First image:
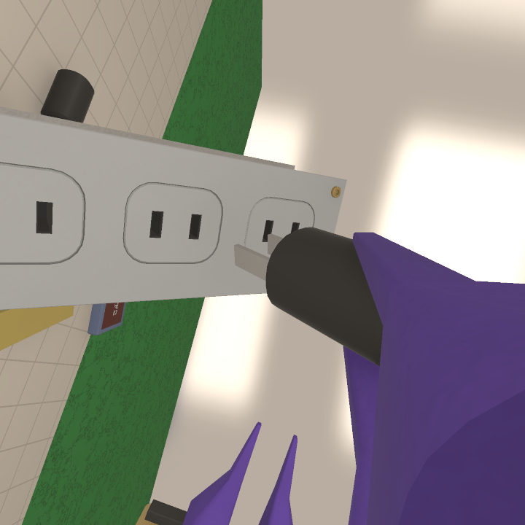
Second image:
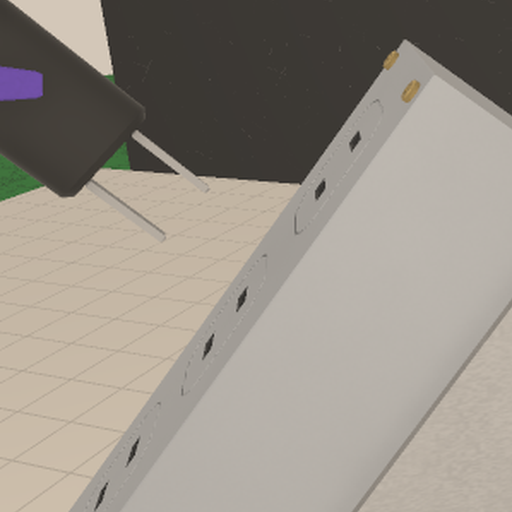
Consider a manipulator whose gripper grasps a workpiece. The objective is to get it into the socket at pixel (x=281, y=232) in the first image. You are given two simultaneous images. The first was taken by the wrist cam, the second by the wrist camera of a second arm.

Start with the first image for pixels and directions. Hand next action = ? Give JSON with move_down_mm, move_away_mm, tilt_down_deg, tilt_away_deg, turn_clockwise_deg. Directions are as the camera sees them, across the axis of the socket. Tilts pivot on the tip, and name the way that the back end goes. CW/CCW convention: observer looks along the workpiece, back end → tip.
{"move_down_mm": -9.2, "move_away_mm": 23.1, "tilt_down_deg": 3, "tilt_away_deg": -7, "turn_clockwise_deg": 14}
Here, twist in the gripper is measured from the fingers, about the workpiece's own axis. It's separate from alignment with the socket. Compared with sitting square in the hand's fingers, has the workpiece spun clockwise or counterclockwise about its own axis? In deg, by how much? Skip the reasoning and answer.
0°
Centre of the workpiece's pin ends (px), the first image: [252, 248]
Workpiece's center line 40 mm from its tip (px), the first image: [366, 298]
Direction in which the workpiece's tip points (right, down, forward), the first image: [-0.64, -0.30, 0.70]
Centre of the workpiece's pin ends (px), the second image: [185, 213]
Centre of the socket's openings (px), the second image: [337, 165]
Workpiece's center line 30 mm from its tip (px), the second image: [54, 114]
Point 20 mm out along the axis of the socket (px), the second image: [252, 111]
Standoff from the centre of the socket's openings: 19.4 mm
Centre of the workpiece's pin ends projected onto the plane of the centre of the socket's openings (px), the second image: [270, 261]
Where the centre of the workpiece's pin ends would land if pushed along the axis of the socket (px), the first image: [223, 232]
